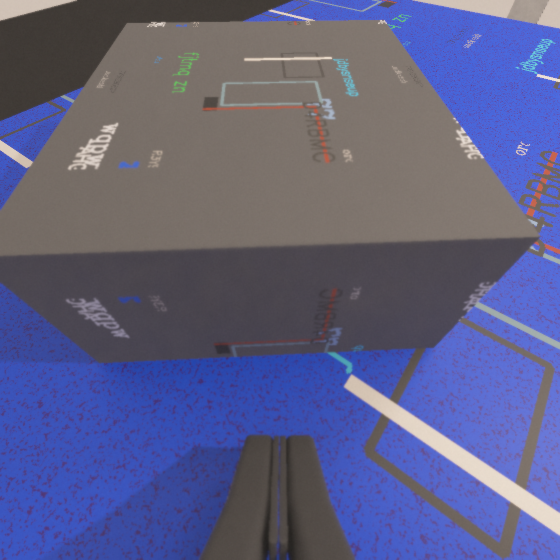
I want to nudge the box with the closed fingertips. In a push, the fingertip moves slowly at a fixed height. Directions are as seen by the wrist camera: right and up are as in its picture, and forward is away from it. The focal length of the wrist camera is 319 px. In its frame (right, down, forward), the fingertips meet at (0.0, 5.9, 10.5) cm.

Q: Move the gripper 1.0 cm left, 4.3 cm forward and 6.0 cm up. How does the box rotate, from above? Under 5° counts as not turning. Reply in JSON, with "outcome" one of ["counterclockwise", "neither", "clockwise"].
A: {"outcome": "neither"}

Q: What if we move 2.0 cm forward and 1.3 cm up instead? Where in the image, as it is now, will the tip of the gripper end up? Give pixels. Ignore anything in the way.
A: (279, 396)

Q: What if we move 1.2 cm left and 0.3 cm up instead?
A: (243, 447)
